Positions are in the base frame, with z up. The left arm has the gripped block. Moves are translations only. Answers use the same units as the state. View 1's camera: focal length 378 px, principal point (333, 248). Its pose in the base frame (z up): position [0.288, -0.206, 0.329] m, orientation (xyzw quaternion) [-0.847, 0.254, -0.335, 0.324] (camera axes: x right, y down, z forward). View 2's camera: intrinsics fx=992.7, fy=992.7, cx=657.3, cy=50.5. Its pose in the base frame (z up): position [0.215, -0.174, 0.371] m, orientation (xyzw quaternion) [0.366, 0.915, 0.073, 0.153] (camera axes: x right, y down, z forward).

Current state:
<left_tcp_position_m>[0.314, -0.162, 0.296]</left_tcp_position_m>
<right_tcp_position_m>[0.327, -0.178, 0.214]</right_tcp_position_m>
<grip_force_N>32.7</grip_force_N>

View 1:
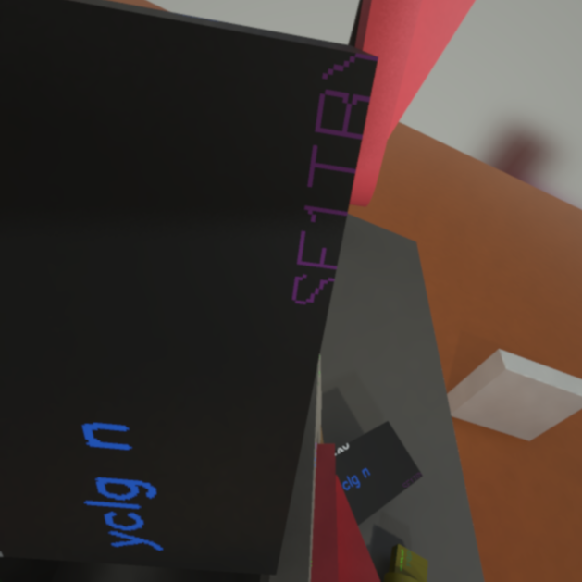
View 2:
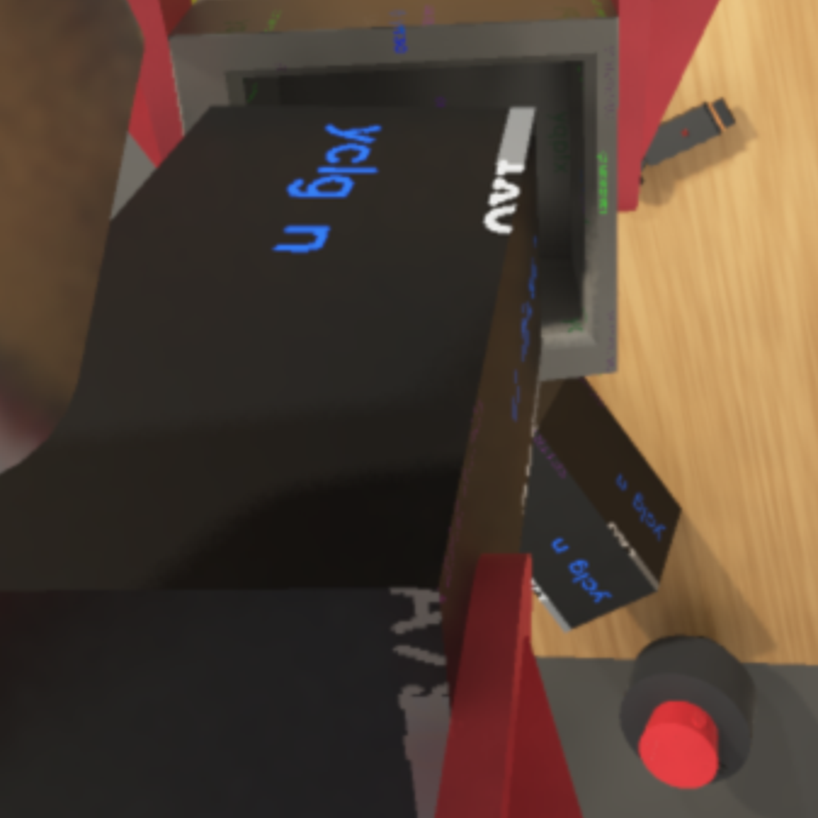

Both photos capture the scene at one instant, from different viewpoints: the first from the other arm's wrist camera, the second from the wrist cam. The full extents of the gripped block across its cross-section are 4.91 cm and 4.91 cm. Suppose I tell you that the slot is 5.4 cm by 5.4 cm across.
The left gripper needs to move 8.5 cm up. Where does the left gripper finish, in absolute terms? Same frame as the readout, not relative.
[0.314, -0.162, 0.381]

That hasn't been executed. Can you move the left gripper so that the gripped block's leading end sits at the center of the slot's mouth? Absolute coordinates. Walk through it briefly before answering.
Now at [0.314, -0.162, 0.296]
Move by [-0.002, 0.002, -0.009]
x: 0.314 - 0.002 = 0.312
y: -0.162 + 0.002 = -0.160
z: 0.296 - 0.009 = 0.287
Answer: [0.312, -0.160, 0.287]

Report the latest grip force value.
32.7 N
